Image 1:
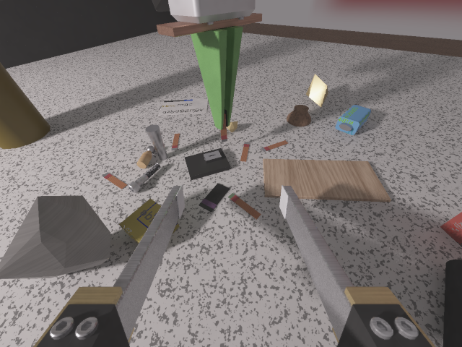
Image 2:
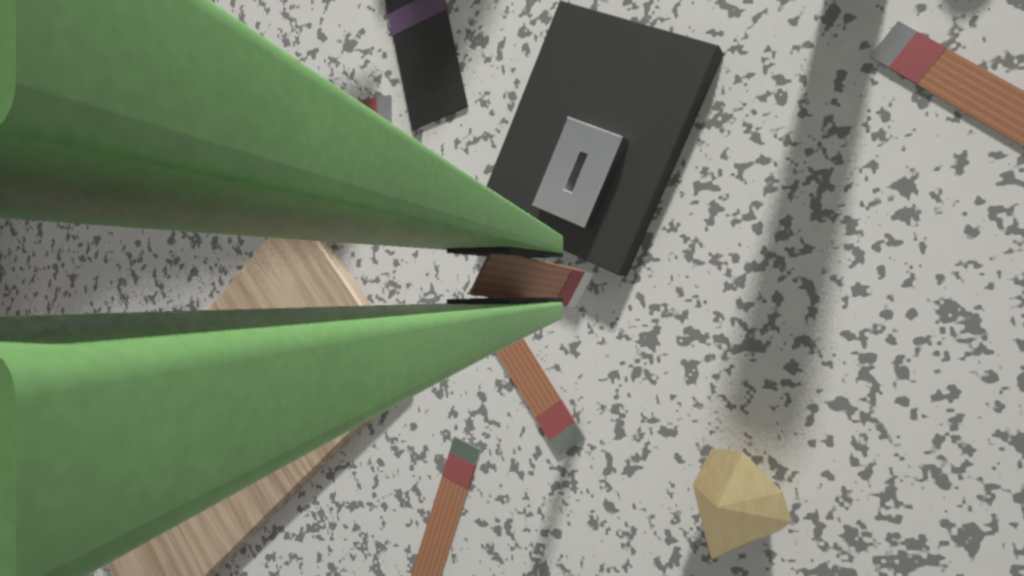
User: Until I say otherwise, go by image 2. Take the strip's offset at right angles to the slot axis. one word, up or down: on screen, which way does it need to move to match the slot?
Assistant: up

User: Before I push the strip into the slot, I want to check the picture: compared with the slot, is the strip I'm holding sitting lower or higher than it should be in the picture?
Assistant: lower

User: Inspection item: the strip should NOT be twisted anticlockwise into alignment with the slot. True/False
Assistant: False

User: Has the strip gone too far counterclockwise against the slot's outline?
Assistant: No

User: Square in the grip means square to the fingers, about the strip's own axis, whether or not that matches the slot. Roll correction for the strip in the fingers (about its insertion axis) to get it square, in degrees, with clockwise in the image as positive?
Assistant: -28°

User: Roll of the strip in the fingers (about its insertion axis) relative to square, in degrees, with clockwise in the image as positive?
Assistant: 28°

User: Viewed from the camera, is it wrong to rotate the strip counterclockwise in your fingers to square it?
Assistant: No

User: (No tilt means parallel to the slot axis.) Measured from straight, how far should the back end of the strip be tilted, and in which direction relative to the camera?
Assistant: 2°, toward the camera

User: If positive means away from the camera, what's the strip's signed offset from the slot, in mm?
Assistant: -11.2 mm

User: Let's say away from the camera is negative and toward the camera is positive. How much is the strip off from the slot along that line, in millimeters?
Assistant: +11.2 mm
